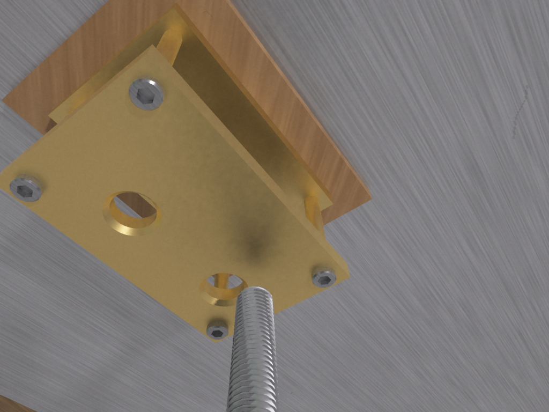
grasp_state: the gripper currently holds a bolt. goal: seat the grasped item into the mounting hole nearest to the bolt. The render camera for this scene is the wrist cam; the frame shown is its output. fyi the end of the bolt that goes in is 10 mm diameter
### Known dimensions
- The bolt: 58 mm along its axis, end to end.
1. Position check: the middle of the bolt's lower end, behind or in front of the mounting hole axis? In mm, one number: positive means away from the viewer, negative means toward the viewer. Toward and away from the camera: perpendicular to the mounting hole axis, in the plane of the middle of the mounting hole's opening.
-4.7
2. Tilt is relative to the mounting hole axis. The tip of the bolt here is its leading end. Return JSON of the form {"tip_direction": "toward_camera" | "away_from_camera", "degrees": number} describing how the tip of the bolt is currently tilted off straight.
{"tip_direction": "away_from_camera", "degrees": 19.0}
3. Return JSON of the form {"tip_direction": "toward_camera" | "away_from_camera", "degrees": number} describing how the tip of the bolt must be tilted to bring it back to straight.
{"tip_direction": "toward_camera", "degrees": 19.0}
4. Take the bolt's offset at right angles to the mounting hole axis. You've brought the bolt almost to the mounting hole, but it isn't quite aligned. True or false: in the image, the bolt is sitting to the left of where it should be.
False
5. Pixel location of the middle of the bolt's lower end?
(255, 301)
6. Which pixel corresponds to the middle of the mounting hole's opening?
(223, 290)
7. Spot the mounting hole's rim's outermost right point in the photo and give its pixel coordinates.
(243, 290)
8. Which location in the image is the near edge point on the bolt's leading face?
(255, 285)
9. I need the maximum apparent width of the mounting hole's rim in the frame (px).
40
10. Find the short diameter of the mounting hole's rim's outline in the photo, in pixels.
27
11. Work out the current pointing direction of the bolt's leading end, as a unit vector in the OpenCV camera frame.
[-0.03, -0.32, 0.95]
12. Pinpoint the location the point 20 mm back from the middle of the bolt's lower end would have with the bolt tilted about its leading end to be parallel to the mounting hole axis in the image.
(254, 369)
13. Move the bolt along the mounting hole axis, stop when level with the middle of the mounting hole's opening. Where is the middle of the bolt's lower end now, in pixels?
(255, 279)
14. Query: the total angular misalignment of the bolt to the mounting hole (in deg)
19.1
